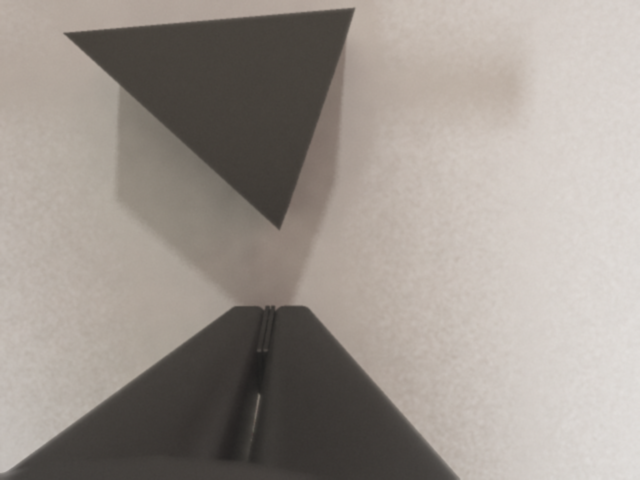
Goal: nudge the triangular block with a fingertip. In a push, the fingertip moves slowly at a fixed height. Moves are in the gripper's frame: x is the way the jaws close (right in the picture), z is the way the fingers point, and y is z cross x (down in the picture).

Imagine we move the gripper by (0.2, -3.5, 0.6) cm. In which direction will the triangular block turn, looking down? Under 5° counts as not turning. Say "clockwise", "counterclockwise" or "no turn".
counterclockwise
